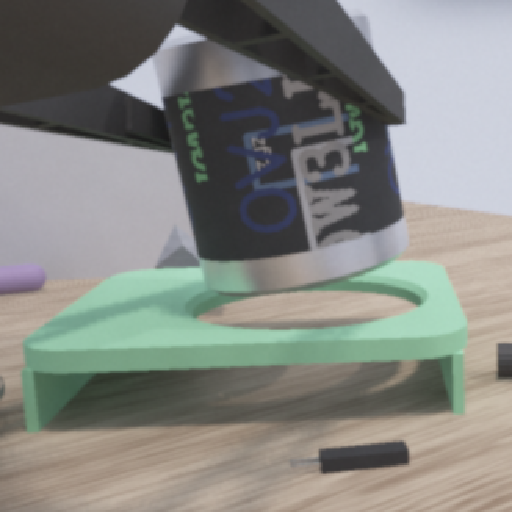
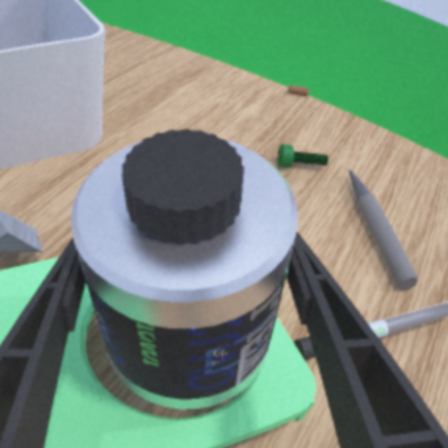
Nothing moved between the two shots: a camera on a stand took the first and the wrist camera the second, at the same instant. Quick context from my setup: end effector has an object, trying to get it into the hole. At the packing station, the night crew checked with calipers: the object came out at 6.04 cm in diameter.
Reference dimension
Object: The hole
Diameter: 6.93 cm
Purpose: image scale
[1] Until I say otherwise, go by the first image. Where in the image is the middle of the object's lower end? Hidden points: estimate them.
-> [309, 266]

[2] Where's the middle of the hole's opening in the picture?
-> [308, 297]

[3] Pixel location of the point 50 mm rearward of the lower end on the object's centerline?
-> [274, 97]

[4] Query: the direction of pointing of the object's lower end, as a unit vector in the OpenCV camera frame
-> [0.17, 0.96, 0.20]

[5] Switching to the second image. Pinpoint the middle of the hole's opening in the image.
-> [173, 335]

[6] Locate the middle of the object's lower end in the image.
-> [187, 334]

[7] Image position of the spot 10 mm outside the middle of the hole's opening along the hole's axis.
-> [175, 320]

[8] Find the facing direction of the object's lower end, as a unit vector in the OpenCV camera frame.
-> [0.02, 0.62, 0.78]

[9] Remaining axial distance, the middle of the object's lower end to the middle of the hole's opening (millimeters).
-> 11.2 mm

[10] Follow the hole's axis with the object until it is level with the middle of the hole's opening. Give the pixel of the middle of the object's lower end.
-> [184, 351]

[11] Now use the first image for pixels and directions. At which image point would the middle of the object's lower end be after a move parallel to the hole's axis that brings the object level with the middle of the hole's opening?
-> [310, 304]

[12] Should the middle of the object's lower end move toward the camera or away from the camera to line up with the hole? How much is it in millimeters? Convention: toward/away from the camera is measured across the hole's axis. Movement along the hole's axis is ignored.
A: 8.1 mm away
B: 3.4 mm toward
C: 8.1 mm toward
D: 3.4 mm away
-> A

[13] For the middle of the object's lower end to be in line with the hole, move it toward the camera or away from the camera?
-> Away

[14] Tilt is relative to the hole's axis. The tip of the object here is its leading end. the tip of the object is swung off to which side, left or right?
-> right

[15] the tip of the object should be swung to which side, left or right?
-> left

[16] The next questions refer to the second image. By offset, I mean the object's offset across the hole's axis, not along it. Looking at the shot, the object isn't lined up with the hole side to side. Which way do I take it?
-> Left
